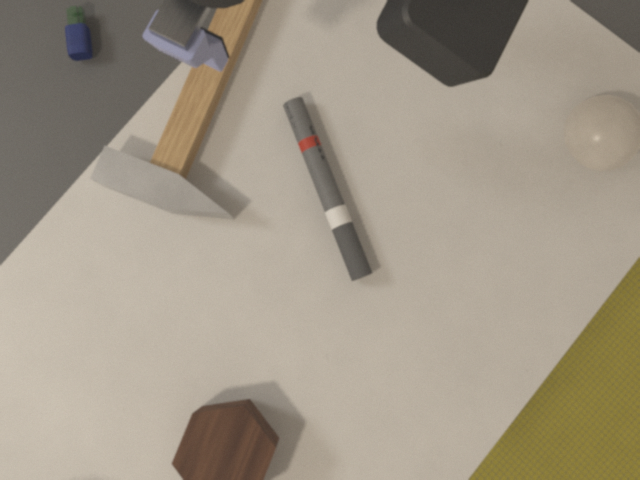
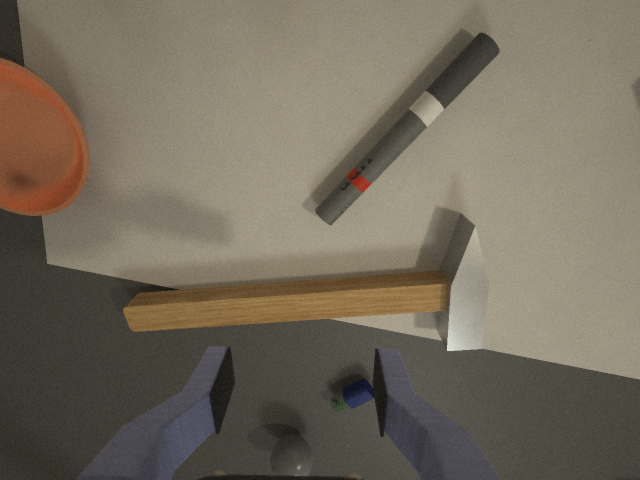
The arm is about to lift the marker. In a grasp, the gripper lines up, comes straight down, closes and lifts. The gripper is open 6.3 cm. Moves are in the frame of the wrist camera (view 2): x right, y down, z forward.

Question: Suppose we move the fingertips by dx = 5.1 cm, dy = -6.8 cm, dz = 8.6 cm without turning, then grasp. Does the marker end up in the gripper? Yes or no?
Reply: No

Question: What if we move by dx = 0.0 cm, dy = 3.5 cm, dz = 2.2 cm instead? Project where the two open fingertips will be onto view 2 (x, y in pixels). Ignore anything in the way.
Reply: [244, 416] and [366, 418]

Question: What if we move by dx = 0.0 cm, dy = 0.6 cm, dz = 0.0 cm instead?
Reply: [233, 377] and [373, 379]

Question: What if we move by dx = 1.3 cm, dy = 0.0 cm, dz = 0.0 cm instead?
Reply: [261, 365] and [402, 366]

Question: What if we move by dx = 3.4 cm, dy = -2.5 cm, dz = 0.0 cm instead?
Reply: [309, 308] and [450, 310]
